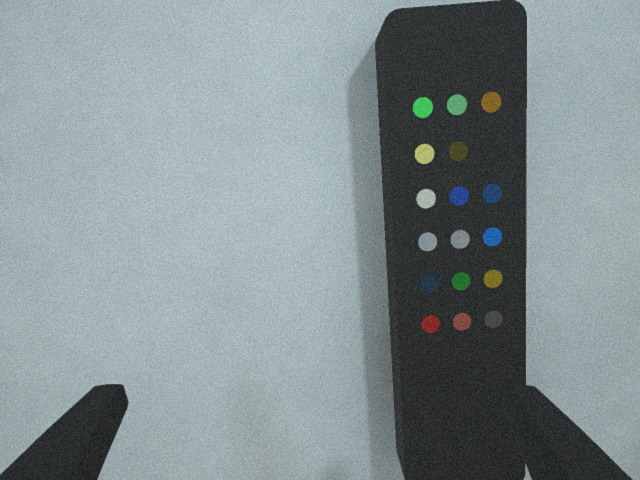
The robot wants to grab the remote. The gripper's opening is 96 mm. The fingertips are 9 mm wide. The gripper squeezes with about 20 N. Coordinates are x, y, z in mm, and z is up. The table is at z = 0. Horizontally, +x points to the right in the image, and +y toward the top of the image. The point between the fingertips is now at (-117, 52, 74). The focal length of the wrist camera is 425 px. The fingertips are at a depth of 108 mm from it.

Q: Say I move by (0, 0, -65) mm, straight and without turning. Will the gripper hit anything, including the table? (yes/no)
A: yes
